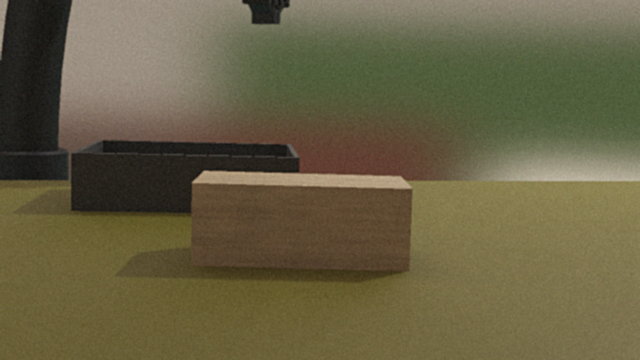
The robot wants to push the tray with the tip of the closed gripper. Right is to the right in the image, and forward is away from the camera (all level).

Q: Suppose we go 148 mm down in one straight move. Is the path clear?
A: Yes
